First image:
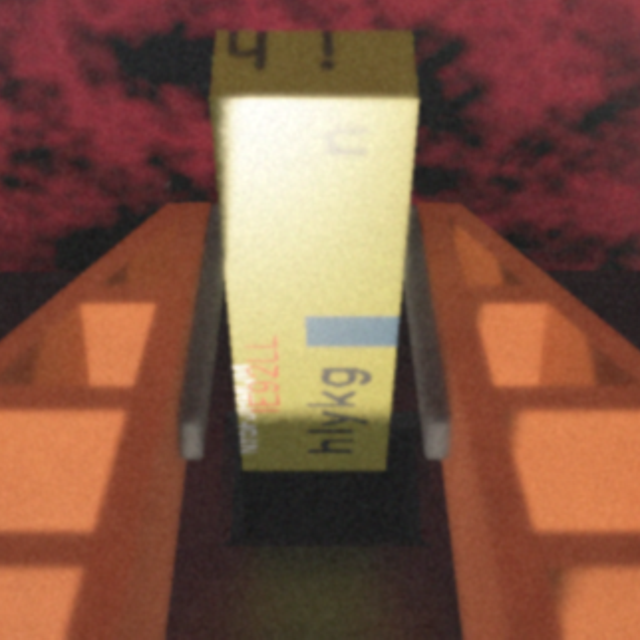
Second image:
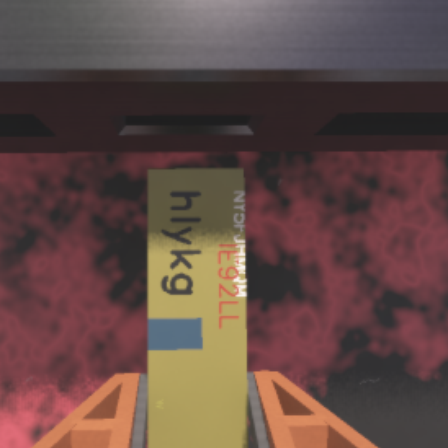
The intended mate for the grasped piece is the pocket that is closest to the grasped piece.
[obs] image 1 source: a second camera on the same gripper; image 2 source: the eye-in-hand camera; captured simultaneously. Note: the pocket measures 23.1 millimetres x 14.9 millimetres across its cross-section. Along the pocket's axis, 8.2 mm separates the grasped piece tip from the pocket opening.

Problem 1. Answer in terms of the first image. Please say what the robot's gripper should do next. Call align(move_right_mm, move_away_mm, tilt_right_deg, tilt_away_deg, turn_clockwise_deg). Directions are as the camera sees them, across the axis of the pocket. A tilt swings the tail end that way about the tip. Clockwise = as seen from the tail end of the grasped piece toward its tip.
align(1.4, -0.6, 0, 0, 0)
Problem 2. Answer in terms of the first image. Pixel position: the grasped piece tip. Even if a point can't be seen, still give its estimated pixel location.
(314, 437)
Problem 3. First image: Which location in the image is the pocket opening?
(325, 475)
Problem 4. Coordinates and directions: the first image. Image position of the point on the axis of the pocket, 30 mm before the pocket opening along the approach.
(327, 337)
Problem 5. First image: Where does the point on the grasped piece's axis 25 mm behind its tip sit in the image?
(314, 314)
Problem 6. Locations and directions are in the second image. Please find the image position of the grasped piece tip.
(195, 171)
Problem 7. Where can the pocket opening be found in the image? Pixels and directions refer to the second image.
(186, 125)
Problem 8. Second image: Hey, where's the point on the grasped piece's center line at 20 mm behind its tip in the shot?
(196, 284)
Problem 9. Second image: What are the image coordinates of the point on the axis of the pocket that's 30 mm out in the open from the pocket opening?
(188, 294)
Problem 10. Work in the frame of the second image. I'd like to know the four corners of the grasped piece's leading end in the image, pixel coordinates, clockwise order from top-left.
(147, 168), (243, 168), (239, 173), (149, 174)
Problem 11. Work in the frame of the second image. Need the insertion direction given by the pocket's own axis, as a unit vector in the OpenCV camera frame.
[-0.01, -0.99, 0.10]
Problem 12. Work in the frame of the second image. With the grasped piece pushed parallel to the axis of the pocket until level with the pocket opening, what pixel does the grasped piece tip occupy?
(194, 126)
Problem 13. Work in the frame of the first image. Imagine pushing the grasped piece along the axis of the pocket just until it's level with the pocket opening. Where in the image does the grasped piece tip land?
(314, 471)
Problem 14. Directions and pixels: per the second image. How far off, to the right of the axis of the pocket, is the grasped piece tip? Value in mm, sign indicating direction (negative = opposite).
1.4
